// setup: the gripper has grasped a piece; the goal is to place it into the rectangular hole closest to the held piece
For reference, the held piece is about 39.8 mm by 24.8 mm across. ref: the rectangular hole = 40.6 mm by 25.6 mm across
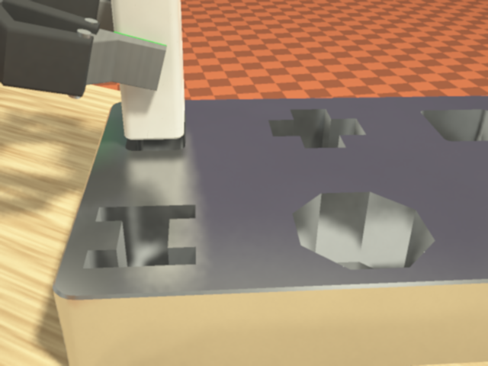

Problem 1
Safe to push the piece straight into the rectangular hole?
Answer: Yes. It's lined up and straight, so guide it straight in.
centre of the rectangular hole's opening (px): (157, 130)
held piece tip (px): (156, 120)
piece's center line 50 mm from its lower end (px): (148, 7)
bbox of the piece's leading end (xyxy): [127, 104, 182, 139]
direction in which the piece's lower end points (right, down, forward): [-0.02, 0.86, 0.51]
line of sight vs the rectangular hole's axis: 65 deg
